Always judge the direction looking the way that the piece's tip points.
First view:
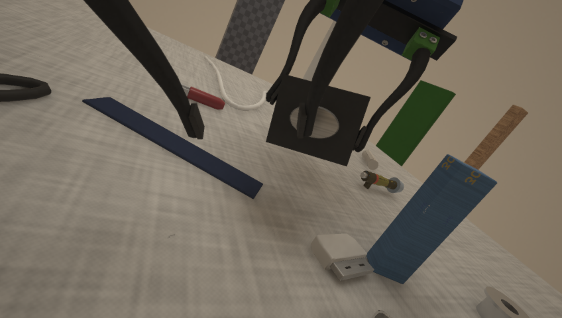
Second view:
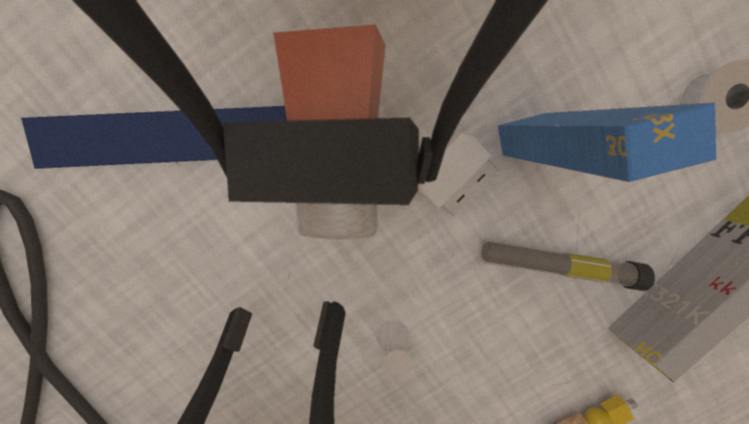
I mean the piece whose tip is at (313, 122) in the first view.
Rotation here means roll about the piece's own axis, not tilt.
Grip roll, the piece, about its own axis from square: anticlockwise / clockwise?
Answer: clockwise
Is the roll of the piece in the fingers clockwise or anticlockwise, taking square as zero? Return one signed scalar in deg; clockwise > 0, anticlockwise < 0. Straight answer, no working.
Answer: 13
